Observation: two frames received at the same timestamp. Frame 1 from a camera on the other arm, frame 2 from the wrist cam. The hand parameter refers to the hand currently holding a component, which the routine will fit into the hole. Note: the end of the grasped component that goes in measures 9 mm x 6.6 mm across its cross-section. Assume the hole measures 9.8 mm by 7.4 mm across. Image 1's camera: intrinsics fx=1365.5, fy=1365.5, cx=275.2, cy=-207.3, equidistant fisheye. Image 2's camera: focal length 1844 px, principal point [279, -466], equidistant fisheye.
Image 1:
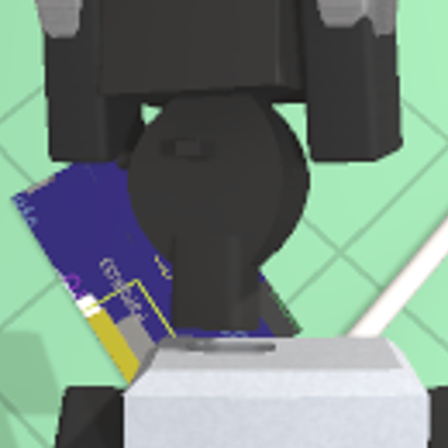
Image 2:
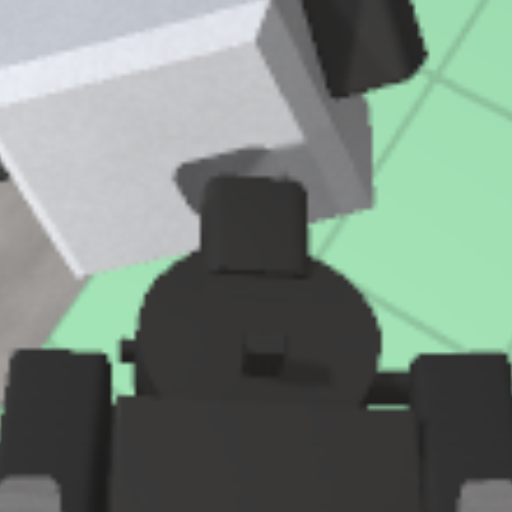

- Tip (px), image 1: [215, 329]
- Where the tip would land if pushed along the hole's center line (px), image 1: [215, 345]
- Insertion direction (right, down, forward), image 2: [0.01, -0.41, 0.91]
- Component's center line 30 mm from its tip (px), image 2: [257, 494]
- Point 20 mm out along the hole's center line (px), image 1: [230, 168]
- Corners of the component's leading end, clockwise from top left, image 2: [208, 173], [306, 180], [297, 223], [200, 217]
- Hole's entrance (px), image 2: [233, 182]
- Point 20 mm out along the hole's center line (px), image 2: [224, 353]
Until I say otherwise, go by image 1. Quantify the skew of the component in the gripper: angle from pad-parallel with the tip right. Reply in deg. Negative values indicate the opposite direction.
1
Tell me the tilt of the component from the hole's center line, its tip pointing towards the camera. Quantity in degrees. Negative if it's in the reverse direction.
7
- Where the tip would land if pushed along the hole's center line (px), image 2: [253, 184]
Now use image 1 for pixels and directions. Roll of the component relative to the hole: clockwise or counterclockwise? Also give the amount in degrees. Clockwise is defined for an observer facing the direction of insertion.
Clockwise, 28°
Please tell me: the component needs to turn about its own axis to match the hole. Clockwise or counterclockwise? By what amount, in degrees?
Counterclockwise, 28°
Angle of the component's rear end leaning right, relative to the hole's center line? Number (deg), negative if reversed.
1
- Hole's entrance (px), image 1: [230, 347]
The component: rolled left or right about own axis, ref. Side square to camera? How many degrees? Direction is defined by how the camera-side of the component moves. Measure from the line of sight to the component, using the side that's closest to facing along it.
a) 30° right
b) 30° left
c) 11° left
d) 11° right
b
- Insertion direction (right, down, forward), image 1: [0.00, 0.97, -0.24]
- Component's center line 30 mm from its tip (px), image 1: [219, 64]
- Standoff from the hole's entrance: 1.9 mm
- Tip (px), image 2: [253, 199]
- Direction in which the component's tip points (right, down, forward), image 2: [-0.02, -0.51, 0.86]
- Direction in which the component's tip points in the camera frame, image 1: [0.00, 0.94, -0.35]
